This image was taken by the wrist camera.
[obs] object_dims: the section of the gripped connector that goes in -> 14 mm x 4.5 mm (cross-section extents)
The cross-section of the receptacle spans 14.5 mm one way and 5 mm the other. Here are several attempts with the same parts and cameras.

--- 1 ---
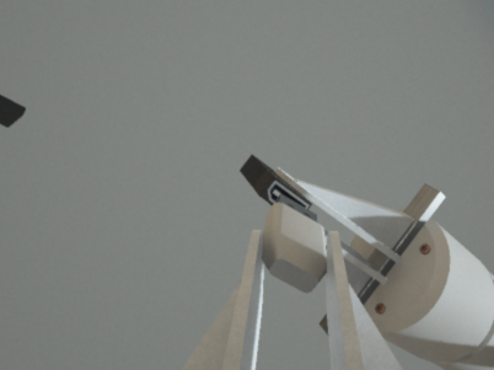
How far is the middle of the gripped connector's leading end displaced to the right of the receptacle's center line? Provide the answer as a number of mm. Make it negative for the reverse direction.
0.1
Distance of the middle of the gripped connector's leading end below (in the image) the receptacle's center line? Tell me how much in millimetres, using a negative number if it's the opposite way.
-0.1
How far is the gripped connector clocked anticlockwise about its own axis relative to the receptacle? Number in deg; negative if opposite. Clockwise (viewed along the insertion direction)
8.5
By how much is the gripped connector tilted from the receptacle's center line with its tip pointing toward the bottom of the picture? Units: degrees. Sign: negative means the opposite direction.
-8.6
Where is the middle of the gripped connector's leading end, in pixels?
(295, 208)
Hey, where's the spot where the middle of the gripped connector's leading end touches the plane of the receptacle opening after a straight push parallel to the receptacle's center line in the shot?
(286, 200)
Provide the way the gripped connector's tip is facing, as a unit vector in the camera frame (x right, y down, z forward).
[0.02, -0.35, 0.94]
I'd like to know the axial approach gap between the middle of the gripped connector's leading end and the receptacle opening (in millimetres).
9.0 mm

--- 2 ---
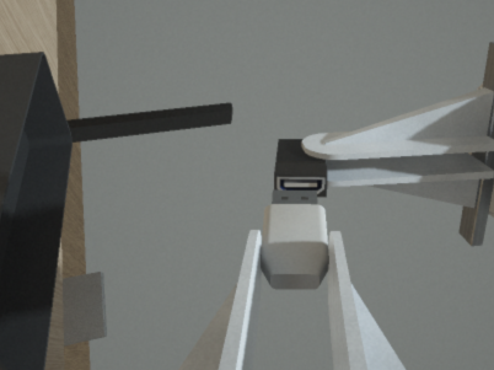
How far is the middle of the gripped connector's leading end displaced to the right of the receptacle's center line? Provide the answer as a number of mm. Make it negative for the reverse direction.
-2.0
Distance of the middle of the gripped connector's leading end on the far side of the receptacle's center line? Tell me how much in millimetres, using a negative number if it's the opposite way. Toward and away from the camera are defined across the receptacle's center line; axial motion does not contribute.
-0.6
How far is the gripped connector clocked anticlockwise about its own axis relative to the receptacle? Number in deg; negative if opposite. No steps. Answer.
0.0
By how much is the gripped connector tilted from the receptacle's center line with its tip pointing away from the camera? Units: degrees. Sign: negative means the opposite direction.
-11.6
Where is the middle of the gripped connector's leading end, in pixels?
(294, 195)
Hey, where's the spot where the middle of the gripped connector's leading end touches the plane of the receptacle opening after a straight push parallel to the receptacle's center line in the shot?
(294, 184)
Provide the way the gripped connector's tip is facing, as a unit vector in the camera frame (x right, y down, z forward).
[0.01, -0.53, 0.85]
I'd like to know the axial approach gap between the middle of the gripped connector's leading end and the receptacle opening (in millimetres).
8.1 mm

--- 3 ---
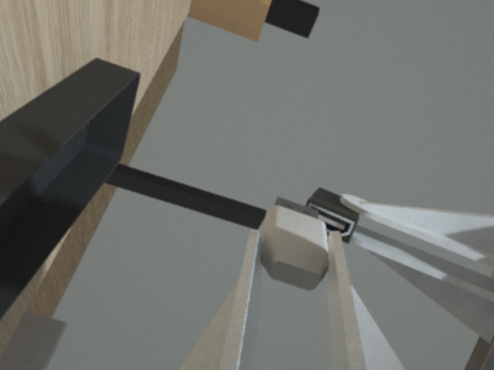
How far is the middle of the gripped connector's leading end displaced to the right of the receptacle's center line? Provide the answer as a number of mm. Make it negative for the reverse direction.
-10.2
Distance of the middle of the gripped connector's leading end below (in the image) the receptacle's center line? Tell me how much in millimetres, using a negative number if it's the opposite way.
-4.6
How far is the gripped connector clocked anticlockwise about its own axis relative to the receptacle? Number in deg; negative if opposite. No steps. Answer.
-0.6
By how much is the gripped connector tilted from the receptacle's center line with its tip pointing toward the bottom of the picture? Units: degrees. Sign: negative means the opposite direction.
-19.2
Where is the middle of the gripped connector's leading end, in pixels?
(295, 208)
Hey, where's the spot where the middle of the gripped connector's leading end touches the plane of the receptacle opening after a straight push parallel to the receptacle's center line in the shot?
(297, 206)
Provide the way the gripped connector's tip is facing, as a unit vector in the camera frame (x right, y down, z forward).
[0.02, -0.35, 0.94]
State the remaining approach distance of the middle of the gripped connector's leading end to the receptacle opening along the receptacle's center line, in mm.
Unclear from nearly end-on: probably 0 to 13 mm. A look from the side would settle it.

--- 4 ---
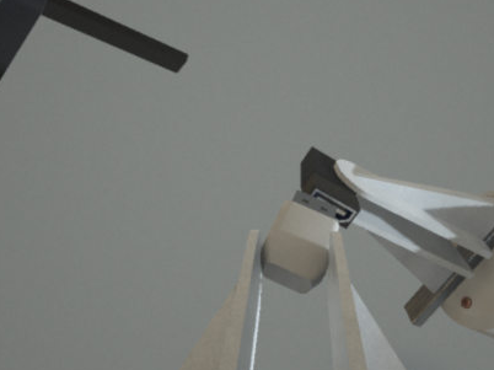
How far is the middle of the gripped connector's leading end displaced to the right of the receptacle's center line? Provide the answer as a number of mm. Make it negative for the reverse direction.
-4.9
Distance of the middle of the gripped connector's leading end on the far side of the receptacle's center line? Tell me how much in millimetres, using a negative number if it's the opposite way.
-3.5
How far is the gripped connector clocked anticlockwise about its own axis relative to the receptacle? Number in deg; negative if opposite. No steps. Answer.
12.5
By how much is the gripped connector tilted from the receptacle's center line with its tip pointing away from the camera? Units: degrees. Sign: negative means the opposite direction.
-4.3
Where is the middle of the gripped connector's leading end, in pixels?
(315, 203)
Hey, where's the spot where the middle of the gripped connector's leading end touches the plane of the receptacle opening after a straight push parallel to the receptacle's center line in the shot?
(314, 199)
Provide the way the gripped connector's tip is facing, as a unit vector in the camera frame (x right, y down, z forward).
[0.26, -0.43, 0.86]
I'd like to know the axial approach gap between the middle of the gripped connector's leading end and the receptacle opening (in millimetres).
2.4 mm

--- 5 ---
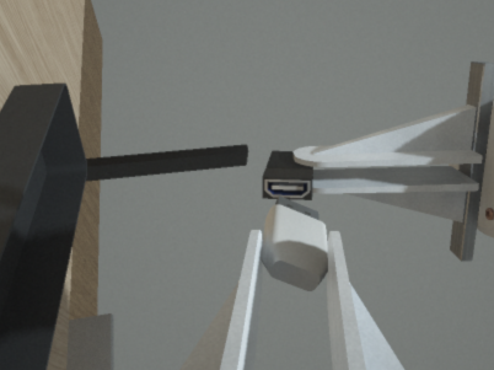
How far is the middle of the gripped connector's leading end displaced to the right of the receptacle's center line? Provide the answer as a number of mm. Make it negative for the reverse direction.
3.9
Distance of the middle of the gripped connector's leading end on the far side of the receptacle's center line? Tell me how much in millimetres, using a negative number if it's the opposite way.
0.8
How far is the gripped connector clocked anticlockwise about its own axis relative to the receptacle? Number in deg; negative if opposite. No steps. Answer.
-23.8
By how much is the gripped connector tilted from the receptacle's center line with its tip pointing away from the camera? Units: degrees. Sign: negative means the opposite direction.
-5.5
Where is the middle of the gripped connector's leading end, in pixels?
(295, 208)
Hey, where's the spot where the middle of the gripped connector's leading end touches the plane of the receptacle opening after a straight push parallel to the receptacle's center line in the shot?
(297, 192)
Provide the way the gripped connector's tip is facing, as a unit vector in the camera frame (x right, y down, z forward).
[0.02, -0.35, 0.94]
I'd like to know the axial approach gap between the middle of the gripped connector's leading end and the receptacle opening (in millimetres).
15.0 mm

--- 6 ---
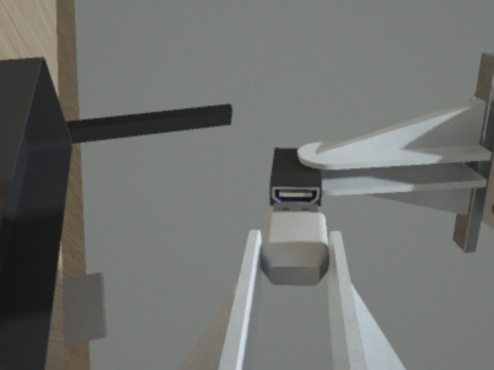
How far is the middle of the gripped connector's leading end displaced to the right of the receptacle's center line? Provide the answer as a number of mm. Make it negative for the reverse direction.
0.0
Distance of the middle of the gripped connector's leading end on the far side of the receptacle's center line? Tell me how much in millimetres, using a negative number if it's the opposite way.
0.0
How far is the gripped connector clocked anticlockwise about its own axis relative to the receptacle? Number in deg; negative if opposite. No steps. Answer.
0.0
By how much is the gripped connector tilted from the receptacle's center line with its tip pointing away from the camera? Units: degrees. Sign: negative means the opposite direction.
0.0
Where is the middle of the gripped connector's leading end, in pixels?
(295, 208)
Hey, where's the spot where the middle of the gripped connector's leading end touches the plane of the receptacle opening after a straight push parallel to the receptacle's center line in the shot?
(295, 195)
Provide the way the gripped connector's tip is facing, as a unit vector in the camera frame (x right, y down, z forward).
[0.02, -0.35, 0.94]
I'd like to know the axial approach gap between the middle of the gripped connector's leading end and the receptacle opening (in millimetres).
9.3 mm

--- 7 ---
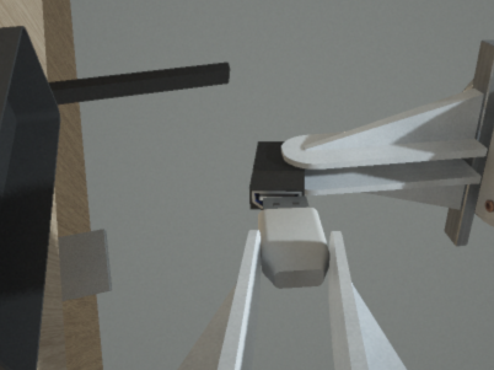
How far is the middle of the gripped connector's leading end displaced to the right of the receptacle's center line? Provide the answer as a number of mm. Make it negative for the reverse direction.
2.4
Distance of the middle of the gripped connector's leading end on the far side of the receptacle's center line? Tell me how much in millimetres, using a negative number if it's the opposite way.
-0.2
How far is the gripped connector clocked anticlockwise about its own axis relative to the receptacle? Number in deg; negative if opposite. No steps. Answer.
-1.3
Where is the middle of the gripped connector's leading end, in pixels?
(284, 202)
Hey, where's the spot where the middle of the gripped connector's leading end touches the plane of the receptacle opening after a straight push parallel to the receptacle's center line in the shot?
(284, 199)
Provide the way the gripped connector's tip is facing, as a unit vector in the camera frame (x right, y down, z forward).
[-0.12, -0.44, 0.89]
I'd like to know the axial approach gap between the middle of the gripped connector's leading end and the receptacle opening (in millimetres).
1.4 mm

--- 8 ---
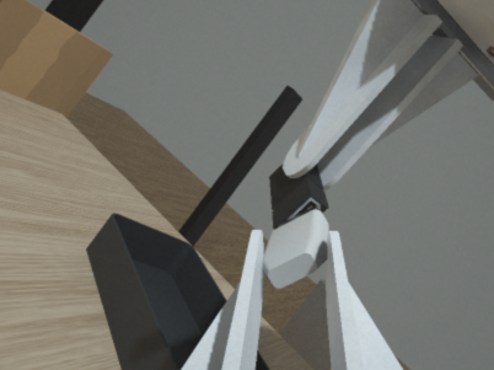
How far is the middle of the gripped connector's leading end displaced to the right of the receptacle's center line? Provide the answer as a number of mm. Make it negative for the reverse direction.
0.0
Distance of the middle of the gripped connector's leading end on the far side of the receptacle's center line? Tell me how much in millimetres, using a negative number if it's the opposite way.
0.0
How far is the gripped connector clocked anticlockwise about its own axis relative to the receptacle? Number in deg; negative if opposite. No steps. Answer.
-16.6
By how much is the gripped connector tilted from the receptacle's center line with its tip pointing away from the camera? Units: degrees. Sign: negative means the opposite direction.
15.5
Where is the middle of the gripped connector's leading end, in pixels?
(301, 220)
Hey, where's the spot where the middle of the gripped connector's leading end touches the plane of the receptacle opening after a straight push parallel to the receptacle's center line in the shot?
(300, 218)
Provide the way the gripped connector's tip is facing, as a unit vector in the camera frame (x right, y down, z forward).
[0.09, -0.20, 0.98]
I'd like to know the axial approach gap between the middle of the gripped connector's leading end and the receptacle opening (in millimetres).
0.9 mm
